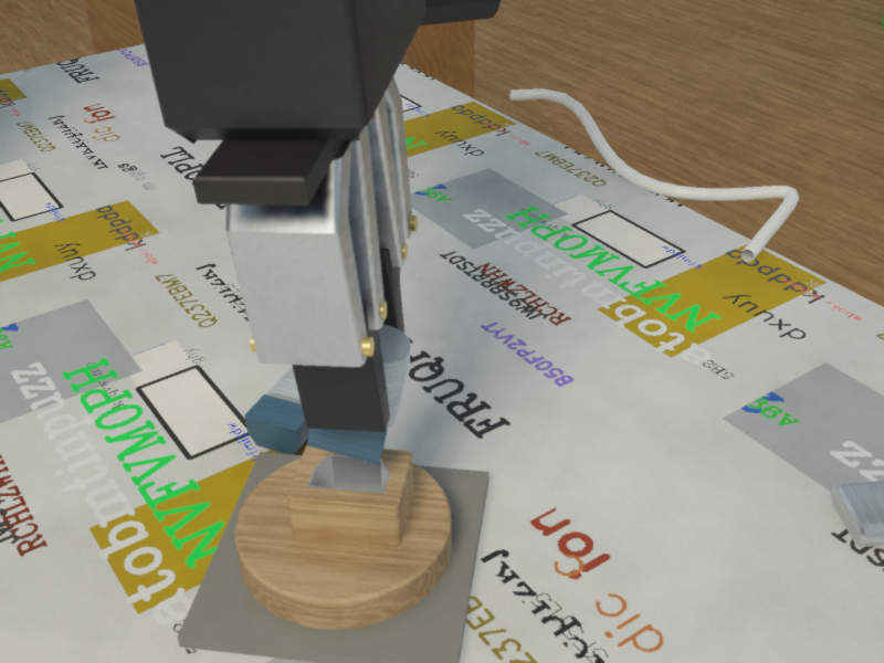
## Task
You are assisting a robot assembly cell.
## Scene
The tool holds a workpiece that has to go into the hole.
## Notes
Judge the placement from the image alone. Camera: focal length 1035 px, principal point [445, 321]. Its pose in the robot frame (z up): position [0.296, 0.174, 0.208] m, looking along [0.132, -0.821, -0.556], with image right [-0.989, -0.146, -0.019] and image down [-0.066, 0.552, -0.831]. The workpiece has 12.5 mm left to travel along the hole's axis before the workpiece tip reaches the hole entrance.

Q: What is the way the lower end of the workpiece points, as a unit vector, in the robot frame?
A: [0.22, 0.00, -0.97]
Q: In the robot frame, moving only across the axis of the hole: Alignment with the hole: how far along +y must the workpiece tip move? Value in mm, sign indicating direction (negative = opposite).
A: 0
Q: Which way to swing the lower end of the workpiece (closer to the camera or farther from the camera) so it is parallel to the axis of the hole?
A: Closer
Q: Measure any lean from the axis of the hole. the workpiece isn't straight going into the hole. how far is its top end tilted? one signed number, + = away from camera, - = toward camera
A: -4°
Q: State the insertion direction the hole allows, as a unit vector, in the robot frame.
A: [0.00, 0.00, -1.00]
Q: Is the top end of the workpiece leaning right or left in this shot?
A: Right.
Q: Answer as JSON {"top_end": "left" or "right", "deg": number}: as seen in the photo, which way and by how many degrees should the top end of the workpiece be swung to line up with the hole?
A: {"top_end": "left", "deg": 12}
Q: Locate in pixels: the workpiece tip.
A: [347, 441]
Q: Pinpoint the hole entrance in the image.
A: [350, 473]
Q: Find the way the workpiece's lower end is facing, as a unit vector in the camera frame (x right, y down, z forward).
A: [-0.20, 0.79, 0.57]
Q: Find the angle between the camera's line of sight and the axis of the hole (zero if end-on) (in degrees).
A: 48°
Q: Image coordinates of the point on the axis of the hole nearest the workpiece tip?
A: [347, 440]
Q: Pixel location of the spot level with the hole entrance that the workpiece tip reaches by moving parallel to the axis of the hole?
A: [350, 473]
